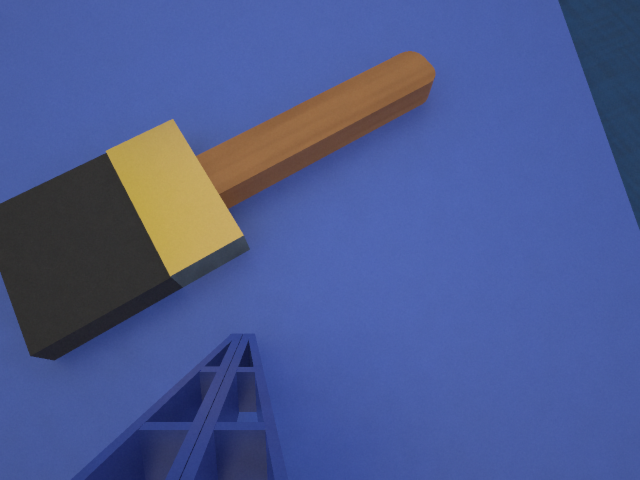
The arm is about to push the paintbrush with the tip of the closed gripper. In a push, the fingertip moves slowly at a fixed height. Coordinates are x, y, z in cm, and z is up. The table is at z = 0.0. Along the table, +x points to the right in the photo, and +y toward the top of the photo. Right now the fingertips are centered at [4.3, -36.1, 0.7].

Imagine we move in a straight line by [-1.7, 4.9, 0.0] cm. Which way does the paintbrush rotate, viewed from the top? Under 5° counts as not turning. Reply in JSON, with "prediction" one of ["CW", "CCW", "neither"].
{"prediction": "neither"}
